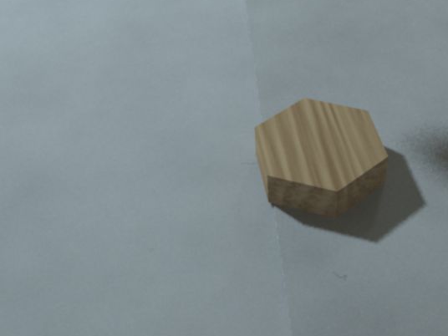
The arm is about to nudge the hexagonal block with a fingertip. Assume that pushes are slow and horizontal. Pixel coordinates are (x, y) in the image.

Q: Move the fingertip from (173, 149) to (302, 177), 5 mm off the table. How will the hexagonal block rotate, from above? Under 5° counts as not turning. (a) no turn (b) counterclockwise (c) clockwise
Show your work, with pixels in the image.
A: In the image, it goes mostly right.
The center of mass is at (319, 155).
The push's line passes below the center of mass.
Pushing right, below the center of mass, turns it counterclockwise.
Answer: b
